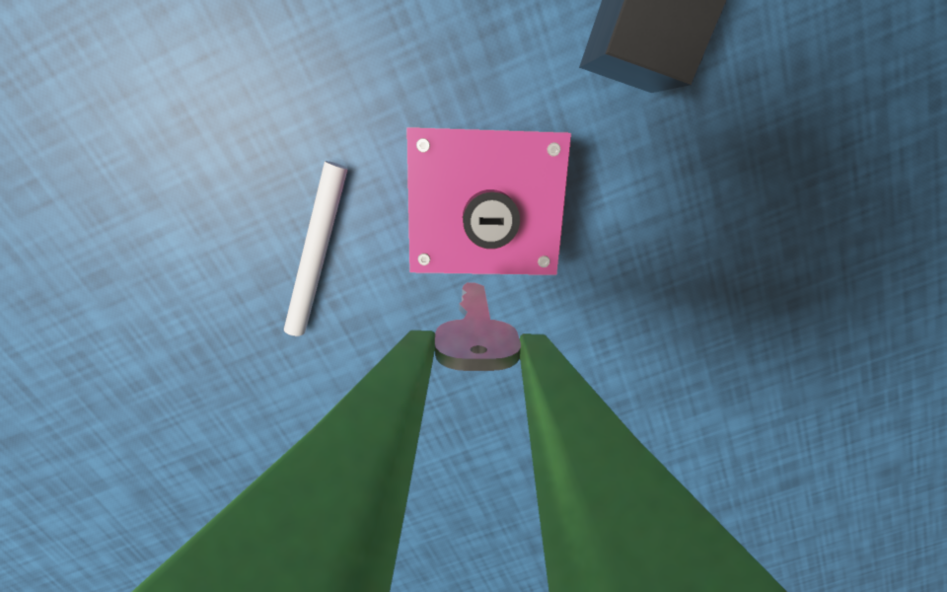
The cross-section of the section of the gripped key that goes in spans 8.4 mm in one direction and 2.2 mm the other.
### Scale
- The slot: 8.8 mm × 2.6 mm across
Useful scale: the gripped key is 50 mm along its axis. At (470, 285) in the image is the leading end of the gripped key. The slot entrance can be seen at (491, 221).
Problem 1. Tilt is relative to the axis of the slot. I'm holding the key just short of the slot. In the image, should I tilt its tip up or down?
Down
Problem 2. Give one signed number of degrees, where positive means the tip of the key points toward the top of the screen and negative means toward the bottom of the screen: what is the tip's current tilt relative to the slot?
2
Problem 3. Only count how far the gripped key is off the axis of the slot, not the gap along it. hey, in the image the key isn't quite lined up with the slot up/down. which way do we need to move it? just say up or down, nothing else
up
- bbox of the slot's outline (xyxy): [478, 217, 504, 225]
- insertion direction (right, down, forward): [-0.04, -0.35, 0.94]
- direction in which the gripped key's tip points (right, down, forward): [-0.05, -0.38, 0.92]
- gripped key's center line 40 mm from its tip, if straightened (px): (476, 338)
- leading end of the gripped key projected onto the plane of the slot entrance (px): (469, 272)
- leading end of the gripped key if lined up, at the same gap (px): (495, 230)
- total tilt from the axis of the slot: 2 deg
